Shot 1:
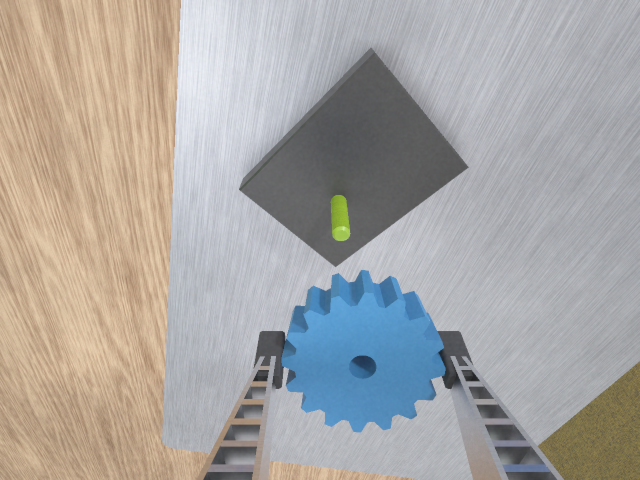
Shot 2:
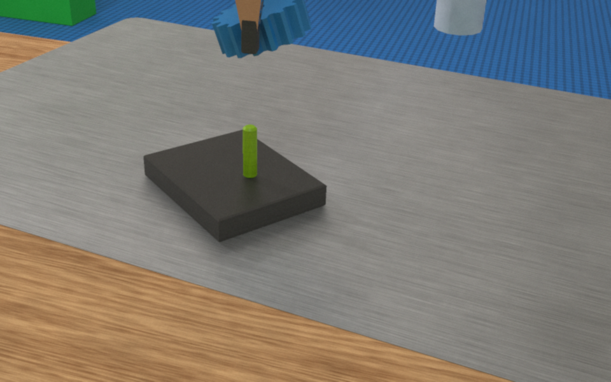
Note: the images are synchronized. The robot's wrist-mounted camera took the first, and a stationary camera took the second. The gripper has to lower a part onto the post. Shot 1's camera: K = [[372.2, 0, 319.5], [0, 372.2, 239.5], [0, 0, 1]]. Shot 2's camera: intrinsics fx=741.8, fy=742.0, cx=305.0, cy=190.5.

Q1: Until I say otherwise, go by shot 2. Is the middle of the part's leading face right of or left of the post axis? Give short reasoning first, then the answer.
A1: Leading end at (266, 38), post at (250, 126)
Gap along the axis ≈ 51.7 mm
Pushed straight on, it lands at (265, 124)
Its miss has a component of 15.7 px right
Scale that way ≈ 1.73 px/mm
Offset = 15.7 / 1.73 = 9.1 mm
Answer: Right

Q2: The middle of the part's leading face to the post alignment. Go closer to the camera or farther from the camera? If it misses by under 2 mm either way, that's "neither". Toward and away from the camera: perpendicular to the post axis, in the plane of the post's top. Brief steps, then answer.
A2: Shot 2: leading end at (266, 38), post at (250, 126)
Shot 1: leading end at (359, 336), post at (341, 235)
Let g be the gap along the axis, d the offset away from shot 2's camera, and s the offset to the right in shot 2
s ≈ 9.1 mm
In shot 2 it looks 48.0 mm out along the axis: 0.91 g + 0.42 d = 48.0
In shot 1 it looks 3.4 mm across the axis (right is positive): 1.0 d + 0.1 s = 3.4
Solving: g = 51.6 mm, d = 2.5 mm
Answer: Closer

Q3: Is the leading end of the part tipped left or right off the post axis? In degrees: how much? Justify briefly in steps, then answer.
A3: Leading end at (266, 38)
10 mm back along its center line: (261, 21)
If it were straight, that would be at (266, 20)
The difference has a component of 5.7 px left
At about 1.86 px/mm, that's 5.7 / 1.86 = 3.1 mm
Its tail end leans asin(3.1 / 10) = 18° that way, so its leading end points right
Answer: 18° right
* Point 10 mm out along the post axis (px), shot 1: (342, 248)
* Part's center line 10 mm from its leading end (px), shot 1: (361, 353)
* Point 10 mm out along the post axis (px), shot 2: (250, 110)
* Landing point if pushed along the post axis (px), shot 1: (349, 250)
